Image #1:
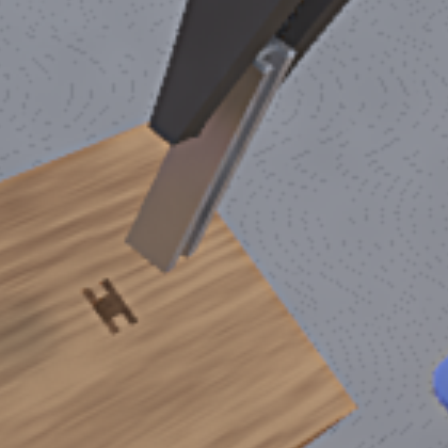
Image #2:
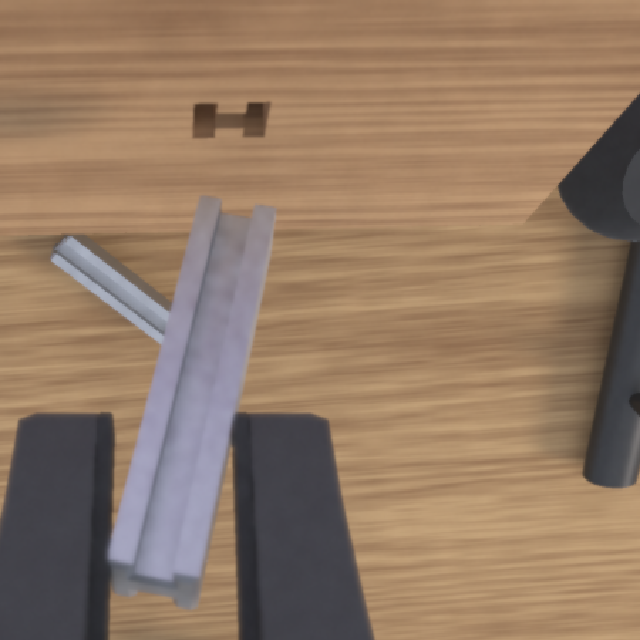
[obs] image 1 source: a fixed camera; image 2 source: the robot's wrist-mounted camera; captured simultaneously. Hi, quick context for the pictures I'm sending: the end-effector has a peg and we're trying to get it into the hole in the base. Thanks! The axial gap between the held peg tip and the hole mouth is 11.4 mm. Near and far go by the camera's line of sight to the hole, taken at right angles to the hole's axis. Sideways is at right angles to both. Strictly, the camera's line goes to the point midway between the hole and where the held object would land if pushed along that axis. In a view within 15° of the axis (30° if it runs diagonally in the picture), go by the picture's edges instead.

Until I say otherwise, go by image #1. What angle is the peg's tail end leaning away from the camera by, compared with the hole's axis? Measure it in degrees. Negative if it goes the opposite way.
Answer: -12
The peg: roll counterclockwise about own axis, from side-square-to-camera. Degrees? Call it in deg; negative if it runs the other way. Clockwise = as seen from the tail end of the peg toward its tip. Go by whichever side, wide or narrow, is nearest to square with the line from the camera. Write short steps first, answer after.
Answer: Across its tip, its midline runs from (141, 235) to (176, 263)
Square to the camera, that would run from (137, 239) to (179, 259)
So it's rolled about 20° clockwise
So: -20
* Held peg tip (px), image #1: (158, 249)
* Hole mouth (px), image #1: (110, 306)
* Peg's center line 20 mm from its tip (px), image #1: (211, 142)
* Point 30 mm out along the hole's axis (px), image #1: (260, 182)
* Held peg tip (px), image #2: (237, 222)
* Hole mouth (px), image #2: (230, 120)
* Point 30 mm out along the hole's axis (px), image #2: (241, 417)
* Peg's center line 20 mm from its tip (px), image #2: (195, 401)
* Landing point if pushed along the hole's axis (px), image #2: (232, 112)
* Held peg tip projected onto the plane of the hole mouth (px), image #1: (103, 295)
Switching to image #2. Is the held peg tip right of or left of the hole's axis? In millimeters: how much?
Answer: 0.3 mm right
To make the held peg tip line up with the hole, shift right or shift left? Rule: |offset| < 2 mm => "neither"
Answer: neither
